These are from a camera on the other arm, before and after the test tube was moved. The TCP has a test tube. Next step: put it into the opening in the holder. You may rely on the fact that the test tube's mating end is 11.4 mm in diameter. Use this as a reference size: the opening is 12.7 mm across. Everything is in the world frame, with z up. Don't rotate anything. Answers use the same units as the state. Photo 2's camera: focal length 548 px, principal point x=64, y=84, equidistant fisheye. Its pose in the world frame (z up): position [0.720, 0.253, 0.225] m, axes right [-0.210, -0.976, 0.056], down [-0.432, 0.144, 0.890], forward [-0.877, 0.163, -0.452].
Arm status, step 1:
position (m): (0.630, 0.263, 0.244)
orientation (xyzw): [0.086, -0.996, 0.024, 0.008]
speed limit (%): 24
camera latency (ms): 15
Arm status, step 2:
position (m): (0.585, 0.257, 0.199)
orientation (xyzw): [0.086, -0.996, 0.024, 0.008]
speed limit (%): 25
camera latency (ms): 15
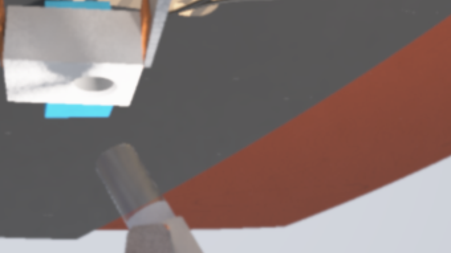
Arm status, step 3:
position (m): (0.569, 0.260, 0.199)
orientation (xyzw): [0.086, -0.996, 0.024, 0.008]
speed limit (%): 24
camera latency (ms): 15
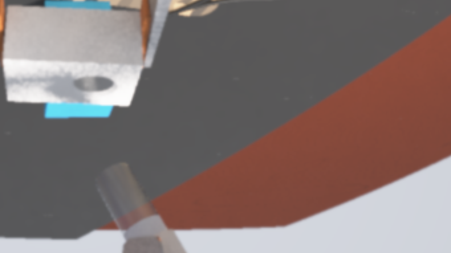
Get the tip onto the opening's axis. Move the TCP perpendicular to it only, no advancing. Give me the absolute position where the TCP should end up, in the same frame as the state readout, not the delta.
(0.570, 0.265, 0.199)
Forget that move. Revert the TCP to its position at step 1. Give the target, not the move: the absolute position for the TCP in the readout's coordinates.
(0.630, 0.263, 0.244)
